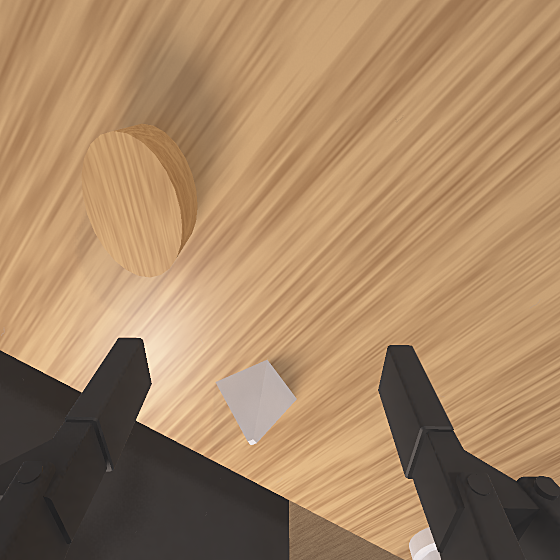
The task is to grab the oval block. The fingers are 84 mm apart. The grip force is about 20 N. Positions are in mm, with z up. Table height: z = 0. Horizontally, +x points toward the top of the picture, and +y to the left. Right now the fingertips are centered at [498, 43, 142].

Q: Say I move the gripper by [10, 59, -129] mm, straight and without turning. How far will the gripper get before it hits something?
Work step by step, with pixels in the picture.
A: Path of the gripper's tip: [265, 365] to [185, 219]
Height above the table: 142 mm to 13 mm
After 111 mm, a finger hits the oval block at [121, 220].
Answer: About 111 mm

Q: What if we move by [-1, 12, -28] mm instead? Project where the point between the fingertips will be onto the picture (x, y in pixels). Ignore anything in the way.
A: [241, 323]

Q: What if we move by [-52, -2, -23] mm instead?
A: [273, 415]

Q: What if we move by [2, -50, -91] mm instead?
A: [357, 254]

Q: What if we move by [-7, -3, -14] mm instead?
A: [274, 354]
